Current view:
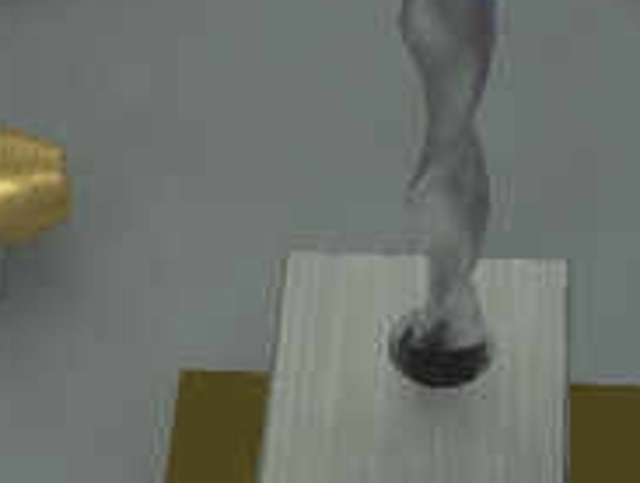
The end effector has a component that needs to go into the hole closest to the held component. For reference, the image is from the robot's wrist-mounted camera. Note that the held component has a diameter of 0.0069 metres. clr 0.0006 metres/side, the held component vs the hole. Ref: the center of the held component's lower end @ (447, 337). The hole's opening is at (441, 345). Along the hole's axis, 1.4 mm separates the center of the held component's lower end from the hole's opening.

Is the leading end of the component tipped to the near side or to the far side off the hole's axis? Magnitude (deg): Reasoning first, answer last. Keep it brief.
If it were straight, the component would be seen about 40° from end-on
It's seen about 40° from end-on
Its back end leans 40 - 40 = 0°
Answer: 0°

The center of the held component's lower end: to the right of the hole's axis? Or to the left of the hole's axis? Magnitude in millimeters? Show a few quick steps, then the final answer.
Leading end at (447, 337), hole at (441, 345)
Gap along the axis ≈ 1.4 mm
Pushed straight in, it lands at (447, 347)
Its miss has a component of 5.7 px right
Scale that way ≈ 11.15 px/mm
Offset = 5.7 / 11.15 = 0.5 mm
Answer: 0.5 mm right

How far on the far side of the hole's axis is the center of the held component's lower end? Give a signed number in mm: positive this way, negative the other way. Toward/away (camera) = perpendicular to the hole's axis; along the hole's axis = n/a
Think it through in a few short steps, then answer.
Leading end at (447, 337), hole at (441, 345)
Gap along the axis ≈ 1.4 mm
Pushed straight in, it lands at (447, 347)
Its miss has a component of 2.1 px to the near side
Scale that way ≈ 8.82 px/mm
Offset = 2.1 / 8.82 = 0.2 mm
Answer: -0.2

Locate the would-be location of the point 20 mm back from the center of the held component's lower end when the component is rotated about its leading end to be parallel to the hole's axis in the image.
(447, 169)

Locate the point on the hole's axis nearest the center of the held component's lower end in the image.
(441, 335)
